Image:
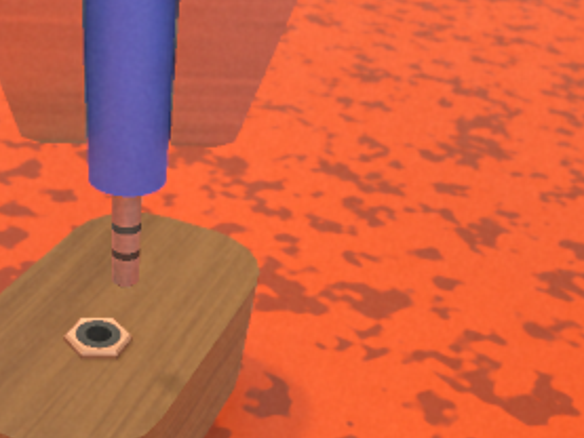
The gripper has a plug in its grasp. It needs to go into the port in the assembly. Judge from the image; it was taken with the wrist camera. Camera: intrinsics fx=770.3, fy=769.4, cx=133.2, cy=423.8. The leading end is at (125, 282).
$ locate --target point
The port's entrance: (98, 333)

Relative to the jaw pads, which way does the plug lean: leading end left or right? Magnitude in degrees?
0°

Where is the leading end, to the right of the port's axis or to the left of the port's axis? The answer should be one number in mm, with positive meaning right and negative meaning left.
3.2

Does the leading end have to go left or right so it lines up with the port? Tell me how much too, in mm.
left, 3.2 mm

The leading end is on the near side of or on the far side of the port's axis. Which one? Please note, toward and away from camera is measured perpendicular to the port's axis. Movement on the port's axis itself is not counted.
near side

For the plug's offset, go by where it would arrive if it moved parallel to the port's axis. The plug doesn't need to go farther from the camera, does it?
Yes, it does.

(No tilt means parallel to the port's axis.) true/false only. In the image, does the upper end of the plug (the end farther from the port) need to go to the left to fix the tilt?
false

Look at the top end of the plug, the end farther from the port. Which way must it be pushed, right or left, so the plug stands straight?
Right

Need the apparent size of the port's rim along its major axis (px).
27 px

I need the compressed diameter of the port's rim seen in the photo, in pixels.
16 px

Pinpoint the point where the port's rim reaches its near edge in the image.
(97, 342)

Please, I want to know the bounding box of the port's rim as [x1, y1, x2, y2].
[85, 326, 111, 342]

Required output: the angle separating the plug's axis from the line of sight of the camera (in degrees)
57°

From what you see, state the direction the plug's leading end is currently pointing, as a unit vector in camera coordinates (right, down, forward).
[-0.02, 0.72, 0.69]

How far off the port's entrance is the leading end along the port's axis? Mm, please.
10.6 mm

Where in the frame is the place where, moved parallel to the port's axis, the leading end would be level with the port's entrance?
(120, 348)
